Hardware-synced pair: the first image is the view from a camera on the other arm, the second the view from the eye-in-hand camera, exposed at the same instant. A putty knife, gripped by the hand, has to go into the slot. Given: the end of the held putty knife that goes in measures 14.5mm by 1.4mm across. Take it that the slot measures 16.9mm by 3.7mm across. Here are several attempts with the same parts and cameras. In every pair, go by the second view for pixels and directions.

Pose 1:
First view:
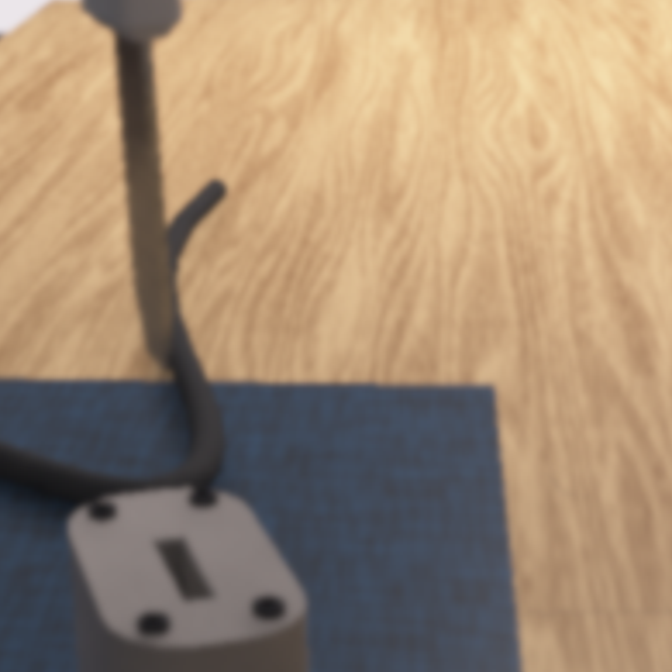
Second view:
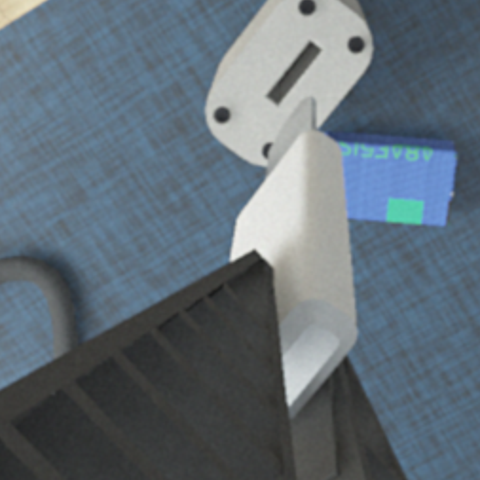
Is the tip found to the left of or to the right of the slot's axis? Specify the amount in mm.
0 mm
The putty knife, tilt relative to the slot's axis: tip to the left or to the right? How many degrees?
Right, 1°
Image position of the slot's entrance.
[294, 73]
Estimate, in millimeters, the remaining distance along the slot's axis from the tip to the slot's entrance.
28 mm

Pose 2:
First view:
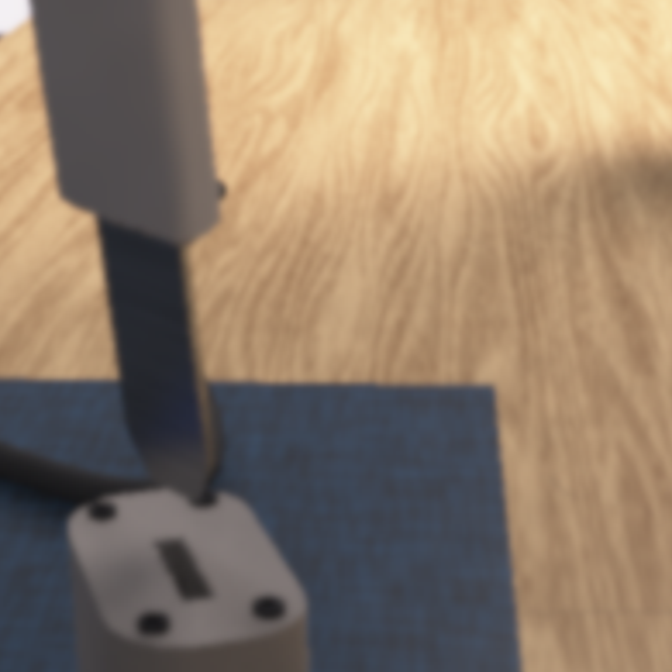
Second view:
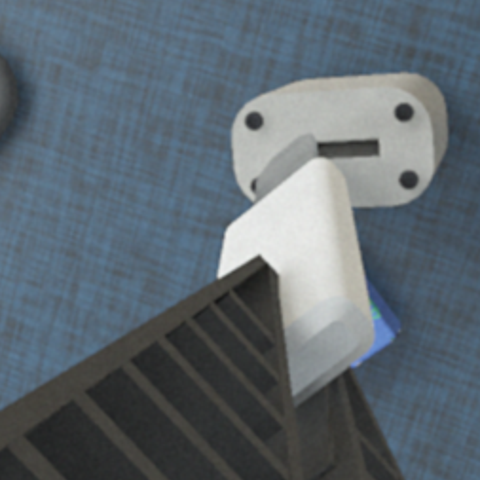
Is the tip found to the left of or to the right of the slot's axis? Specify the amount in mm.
Left, 11 mm
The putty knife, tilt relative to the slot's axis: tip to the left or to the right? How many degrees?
Left, 13°
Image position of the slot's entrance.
[340, 150]
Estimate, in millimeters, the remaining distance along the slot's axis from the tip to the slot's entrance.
6 mm

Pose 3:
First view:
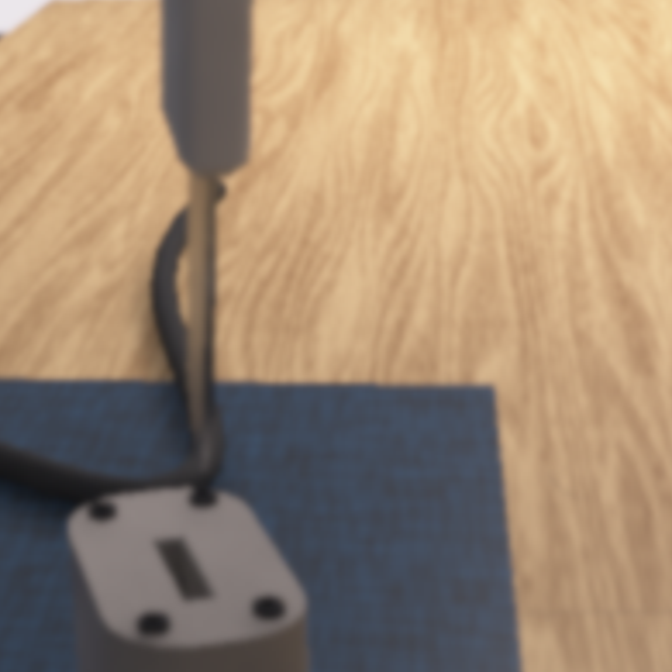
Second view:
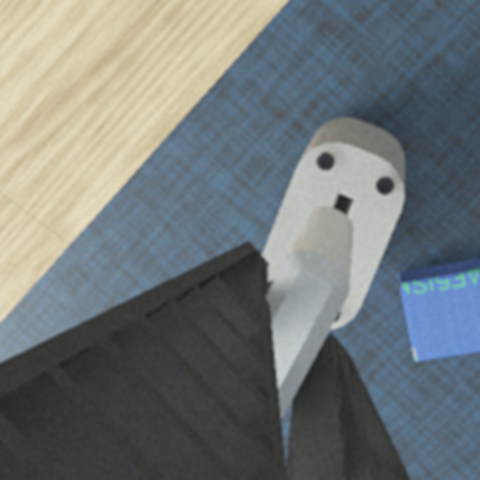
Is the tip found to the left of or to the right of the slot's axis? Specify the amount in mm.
Left, 3 mm
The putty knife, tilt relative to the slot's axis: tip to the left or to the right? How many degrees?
0°
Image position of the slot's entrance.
[333, 229]
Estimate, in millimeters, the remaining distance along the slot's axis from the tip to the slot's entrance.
16 mm

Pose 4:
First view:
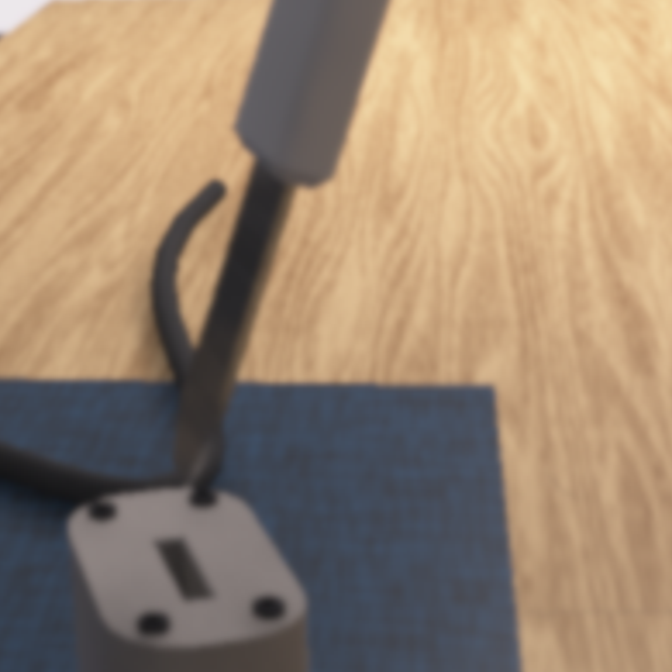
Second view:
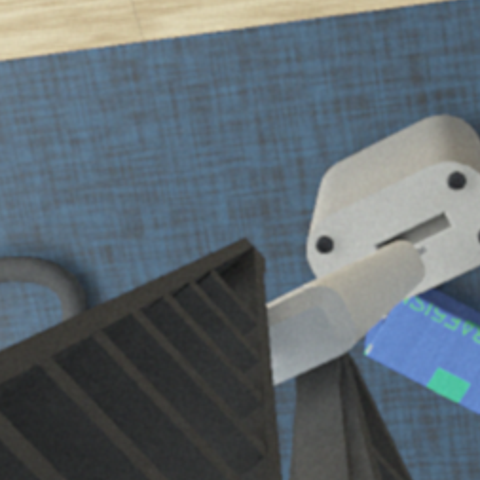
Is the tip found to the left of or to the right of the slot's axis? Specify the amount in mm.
Left, 3 mm
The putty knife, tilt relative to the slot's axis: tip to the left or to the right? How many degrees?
Right, 8°
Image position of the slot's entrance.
[414, 236]
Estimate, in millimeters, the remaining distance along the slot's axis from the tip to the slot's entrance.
12 mm

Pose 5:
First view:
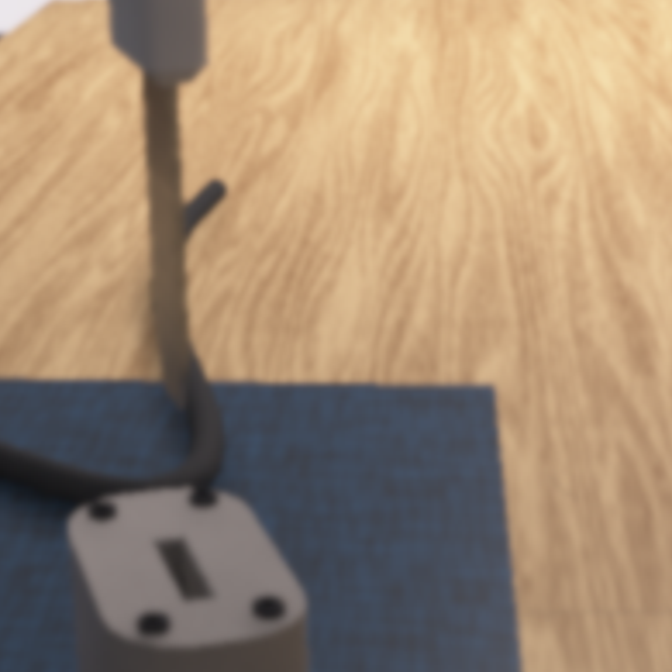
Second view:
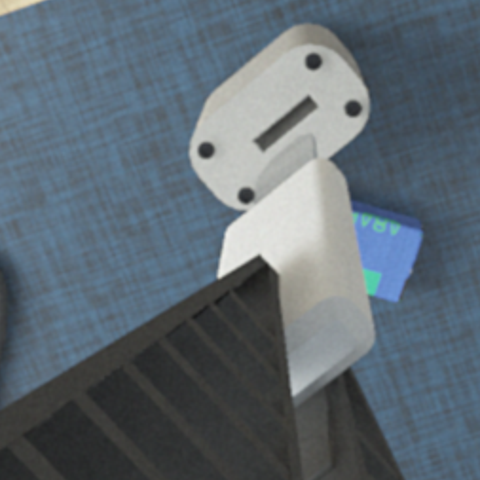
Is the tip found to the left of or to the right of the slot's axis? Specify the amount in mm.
0 mm
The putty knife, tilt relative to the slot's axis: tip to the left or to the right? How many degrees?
0°
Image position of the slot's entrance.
[286, 123]
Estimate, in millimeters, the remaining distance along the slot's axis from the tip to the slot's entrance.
23 mm

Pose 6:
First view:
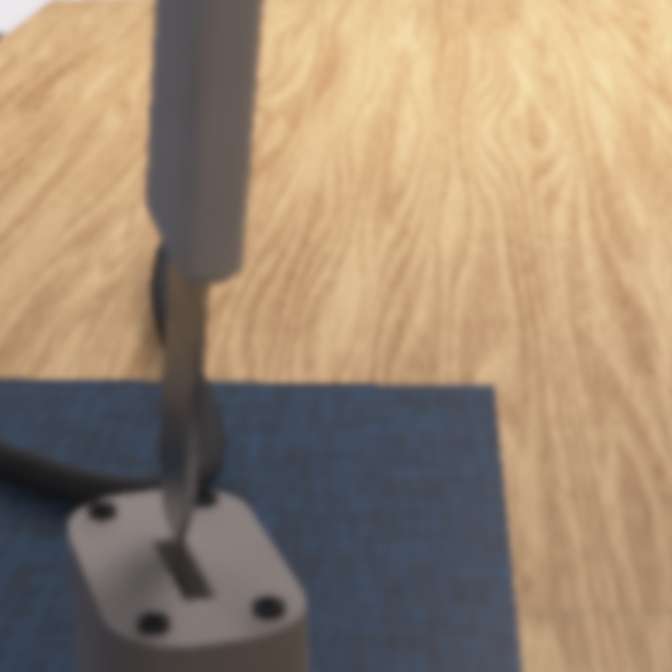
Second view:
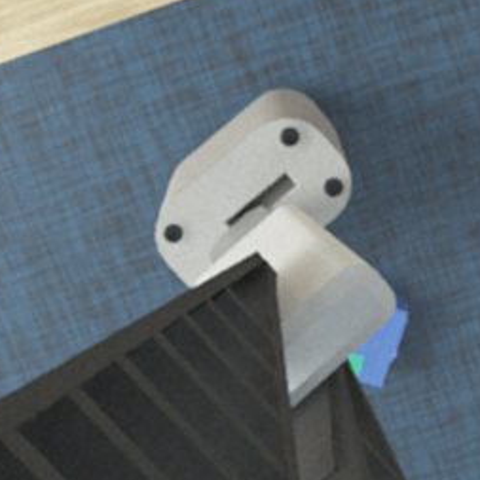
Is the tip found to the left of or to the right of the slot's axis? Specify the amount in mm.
Left, 6 mm
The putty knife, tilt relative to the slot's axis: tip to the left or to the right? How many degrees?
Left, 6°
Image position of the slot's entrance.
[261, 204]
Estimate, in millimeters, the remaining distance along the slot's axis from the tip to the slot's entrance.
2 mm
